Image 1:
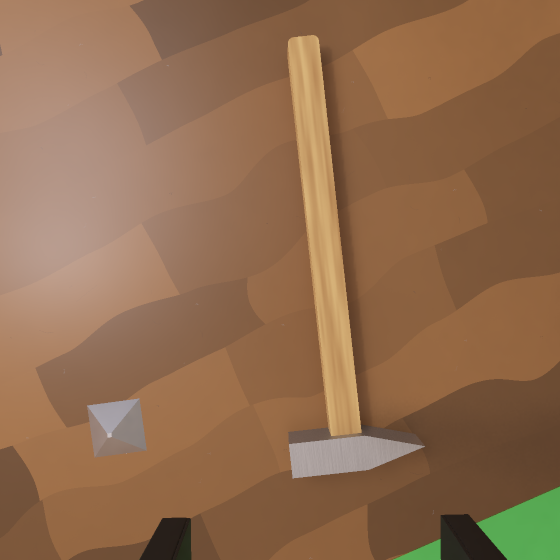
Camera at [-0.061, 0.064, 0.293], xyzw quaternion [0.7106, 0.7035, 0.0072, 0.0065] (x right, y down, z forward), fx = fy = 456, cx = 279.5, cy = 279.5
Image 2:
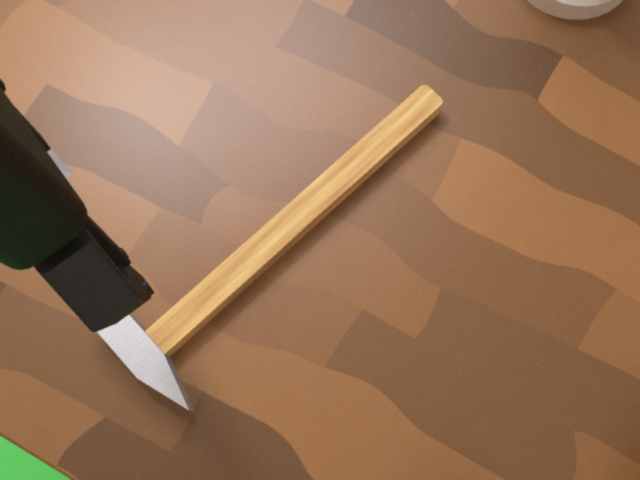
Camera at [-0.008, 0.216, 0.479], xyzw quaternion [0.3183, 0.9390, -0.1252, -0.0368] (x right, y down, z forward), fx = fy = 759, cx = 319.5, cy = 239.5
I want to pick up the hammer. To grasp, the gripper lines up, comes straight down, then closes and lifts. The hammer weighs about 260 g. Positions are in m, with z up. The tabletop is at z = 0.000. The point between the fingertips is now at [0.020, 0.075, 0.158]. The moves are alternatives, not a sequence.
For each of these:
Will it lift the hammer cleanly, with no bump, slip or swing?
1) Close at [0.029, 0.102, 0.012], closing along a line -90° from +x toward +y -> Yes.
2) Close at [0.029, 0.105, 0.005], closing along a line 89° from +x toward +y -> Yes.
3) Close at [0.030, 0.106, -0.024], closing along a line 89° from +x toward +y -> No.
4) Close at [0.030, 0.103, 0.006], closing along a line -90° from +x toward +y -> Yes.
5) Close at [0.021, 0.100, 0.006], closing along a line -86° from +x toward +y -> Yes.
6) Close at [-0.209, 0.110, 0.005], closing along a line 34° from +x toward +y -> No.
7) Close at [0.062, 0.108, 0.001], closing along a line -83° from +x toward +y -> No.
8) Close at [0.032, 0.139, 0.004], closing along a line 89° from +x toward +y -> No.
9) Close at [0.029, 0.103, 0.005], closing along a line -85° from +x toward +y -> Yes.
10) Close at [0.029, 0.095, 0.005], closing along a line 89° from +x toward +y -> Yes.
